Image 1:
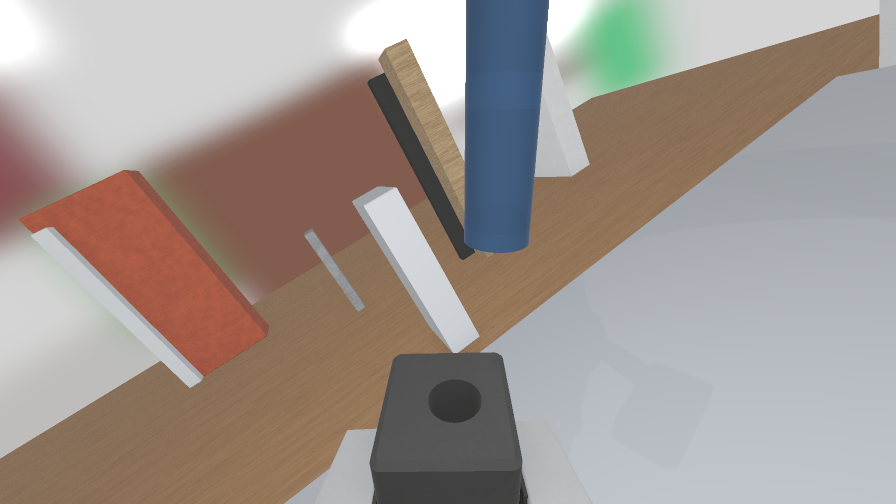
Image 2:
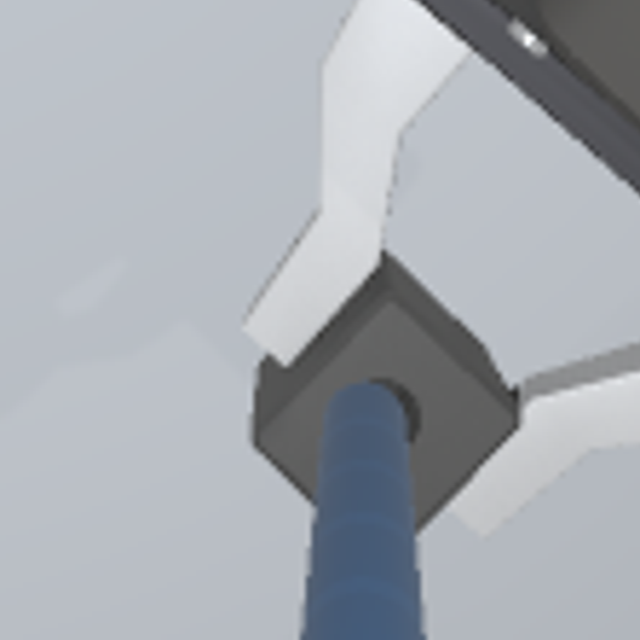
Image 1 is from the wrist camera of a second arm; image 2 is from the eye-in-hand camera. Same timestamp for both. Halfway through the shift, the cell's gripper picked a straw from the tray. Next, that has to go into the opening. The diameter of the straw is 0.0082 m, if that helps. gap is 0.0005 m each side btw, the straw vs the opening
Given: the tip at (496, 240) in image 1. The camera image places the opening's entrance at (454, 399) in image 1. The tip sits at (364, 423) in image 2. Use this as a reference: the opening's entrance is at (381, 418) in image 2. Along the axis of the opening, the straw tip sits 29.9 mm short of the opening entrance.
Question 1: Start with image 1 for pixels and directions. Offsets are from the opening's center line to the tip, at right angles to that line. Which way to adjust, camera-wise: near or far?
Far.
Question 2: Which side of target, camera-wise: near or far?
Near.
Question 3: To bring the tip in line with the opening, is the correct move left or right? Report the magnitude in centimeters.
0.62 cm left
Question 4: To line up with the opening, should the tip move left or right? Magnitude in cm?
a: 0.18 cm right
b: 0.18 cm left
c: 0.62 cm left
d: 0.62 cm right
c
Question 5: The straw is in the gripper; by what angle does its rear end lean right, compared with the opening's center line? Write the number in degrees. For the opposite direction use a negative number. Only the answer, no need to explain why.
1
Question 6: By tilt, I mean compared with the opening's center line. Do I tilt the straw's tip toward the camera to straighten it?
No.
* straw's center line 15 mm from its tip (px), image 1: (501, 115)
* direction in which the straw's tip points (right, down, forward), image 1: [0.01, 0.92, 0.38]
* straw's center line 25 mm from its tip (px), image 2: (364, 485)
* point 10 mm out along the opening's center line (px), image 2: (384, 437)
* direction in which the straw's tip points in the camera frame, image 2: [0.04, -0.06, 1.00]
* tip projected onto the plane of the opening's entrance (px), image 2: (355, 368)
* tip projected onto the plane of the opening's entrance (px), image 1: (491, 409)
